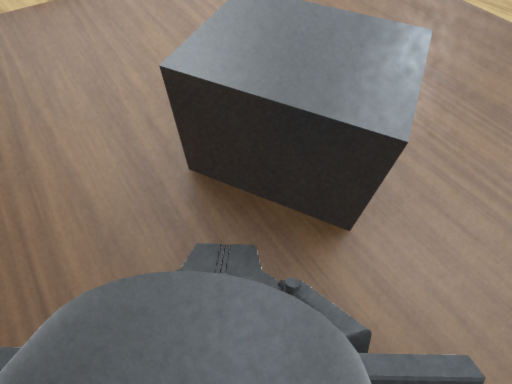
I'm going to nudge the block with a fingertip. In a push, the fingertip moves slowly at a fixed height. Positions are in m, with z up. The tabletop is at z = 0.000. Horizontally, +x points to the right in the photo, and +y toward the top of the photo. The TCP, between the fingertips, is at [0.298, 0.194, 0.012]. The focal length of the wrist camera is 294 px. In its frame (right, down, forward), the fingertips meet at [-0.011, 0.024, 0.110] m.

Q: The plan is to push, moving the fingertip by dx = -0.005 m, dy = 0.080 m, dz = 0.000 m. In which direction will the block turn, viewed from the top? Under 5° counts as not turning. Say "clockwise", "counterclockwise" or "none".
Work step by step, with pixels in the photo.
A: The push goes from [226, 255] to [224, 109].
In the photo, it goes mostly up.
The center of mass is at [295, 108]. Projected to the push's height, it's at [291, 135].
The push's line passes left of the center of mass.
Pushing up, left of the center of mass, turns it clockwise.
Answer: clockwise
